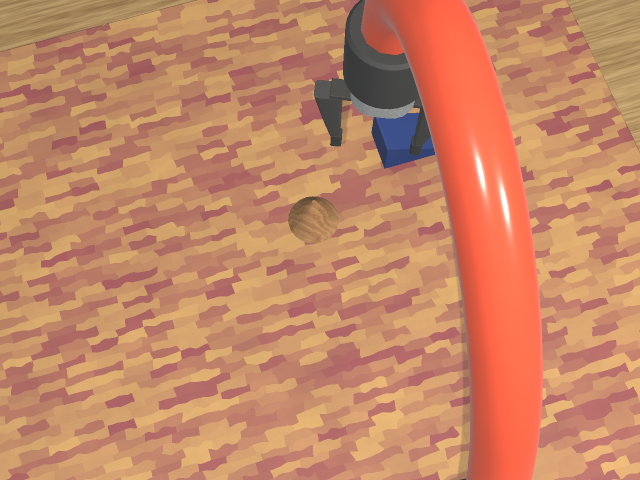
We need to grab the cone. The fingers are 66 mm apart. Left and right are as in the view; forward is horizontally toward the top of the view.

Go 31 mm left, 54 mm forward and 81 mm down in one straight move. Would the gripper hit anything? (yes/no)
yes
